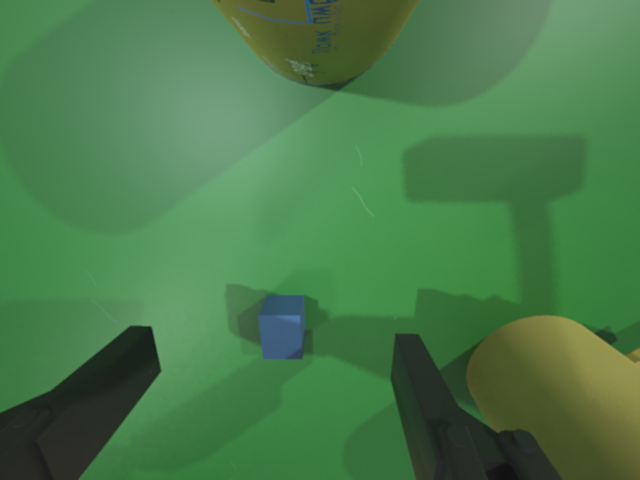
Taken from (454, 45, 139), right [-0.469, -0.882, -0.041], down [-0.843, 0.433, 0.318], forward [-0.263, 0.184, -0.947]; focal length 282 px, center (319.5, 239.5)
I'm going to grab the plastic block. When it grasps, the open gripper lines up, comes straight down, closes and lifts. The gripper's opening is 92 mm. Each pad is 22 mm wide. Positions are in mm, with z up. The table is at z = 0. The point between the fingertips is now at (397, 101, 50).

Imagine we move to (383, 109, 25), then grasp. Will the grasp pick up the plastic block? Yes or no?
No

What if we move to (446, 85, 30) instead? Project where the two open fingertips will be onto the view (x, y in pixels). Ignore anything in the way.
(141, 212) and (369, 215)
